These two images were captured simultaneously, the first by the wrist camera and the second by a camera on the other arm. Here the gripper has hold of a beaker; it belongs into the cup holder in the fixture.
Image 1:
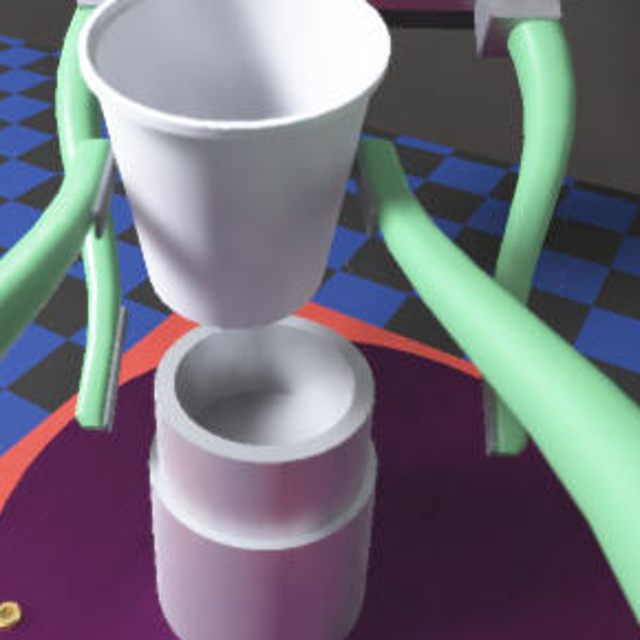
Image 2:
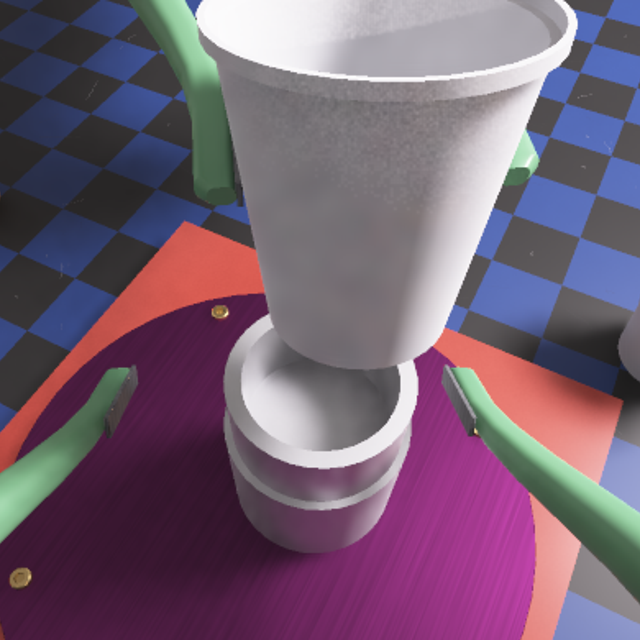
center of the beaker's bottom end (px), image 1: [236, 261]
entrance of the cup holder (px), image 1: [264, 379]
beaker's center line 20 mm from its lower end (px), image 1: [235, 179]
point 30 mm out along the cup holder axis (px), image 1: [266, 253]
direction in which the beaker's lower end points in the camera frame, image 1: [0.00, 0.77, 0.64]
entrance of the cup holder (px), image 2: [320, 378]
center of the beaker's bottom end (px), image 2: [356, 306]
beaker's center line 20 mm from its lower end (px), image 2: [365, 210]
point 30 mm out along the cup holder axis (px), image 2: [327, 293]
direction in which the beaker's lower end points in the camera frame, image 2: [0.01, 0.67, 0.75]
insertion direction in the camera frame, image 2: [0.00, 0.50, 0.87]
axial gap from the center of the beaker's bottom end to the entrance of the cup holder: 27 mm
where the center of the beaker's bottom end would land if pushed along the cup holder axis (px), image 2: [345, 382]
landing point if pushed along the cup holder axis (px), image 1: [236, 374]
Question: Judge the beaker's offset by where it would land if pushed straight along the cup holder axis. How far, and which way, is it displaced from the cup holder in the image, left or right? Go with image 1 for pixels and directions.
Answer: 6 mm left
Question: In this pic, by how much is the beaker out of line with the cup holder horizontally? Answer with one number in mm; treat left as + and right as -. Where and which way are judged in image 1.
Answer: +6 mm
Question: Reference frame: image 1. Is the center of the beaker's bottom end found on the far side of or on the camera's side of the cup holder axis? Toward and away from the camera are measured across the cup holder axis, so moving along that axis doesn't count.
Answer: far side
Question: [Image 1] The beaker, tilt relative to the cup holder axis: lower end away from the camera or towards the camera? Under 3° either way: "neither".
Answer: away
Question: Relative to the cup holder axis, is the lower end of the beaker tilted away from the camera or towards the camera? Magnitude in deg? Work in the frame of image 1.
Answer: away, 12°
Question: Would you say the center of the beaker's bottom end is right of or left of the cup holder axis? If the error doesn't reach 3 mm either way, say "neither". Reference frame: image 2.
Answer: right
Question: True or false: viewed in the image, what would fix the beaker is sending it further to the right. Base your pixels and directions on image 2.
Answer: False
